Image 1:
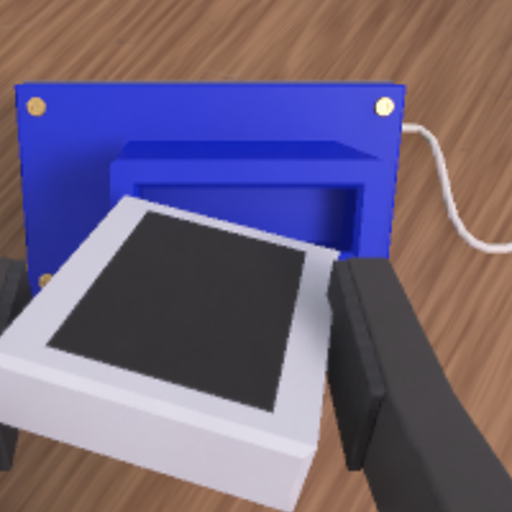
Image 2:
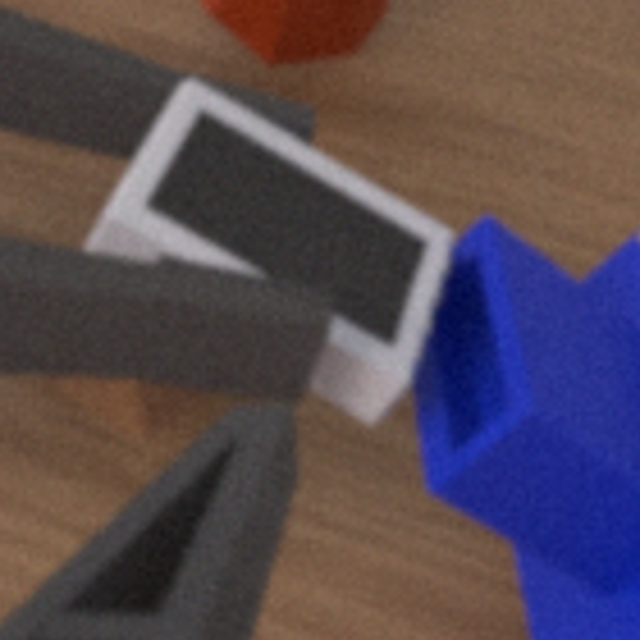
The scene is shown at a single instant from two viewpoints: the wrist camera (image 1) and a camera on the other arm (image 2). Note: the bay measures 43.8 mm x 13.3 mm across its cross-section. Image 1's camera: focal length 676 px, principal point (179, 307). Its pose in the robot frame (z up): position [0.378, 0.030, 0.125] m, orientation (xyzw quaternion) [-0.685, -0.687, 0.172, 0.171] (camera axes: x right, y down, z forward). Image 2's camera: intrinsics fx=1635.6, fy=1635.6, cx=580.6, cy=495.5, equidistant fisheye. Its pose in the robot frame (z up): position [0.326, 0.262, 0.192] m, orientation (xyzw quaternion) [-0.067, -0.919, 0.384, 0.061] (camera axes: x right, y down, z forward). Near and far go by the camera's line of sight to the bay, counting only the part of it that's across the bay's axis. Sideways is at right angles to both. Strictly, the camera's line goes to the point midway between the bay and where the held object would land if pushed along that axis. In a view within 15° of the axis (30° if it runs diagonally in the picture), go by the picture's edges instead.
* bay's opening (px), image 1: (247, 221)
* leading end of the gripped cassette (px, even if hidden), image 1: (224, 247)
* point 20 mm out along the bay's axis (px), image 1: (258, 244)
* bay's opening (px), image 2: (460, 345)
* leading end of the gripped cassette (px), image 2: (419, 327)
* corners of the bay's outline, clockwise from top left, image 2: (421, 293), (471, 248), (504, 405), (448, 453)
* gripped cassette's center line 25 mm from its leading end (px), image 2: (296, 256)
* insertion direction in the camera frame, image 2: [0.67, 0.43, 0.60]
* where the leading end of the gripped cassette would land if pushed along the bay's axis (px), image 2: (441, 342)
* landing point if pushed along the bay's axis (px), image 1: (223, 241)

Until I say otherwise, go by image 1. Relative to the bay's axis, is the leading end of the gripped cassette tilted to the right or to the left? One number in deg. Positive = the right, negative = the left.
+14.2

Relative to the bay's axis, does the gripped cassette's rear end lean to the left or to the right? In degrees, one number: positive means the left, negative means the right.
+14.2

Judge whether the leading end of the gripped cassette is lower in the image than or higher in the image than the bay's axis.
lower

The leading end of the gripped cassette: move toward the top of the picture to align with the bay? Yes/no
yes

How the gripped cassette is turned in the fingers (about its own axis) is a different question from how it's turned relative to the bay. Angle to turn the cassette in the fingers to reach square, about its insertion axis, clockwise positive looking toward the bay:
-9.7°

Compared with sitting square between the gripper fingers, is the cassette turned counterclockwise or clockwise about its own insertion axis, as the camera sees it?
Clockwise

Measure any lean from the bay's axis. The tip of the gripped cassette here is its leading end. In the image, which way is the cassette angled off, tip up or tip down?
Tip up

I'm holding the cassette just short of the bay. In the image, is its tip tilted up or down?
Up

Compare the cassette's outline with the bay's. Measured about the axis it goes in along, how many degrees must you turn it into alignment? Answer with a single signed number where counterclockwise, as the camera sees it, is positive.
+11.2 degrees
